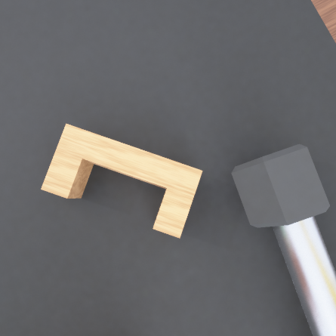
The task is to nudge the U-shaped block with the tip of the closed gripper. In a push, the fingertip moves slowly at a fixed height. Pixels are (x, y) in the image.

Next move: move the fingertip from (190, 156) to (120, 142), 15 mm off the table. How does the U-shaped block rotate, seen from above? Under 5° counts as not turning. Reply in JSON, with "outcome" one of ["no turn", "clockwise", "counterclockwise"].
{"outcome": "no turn"}
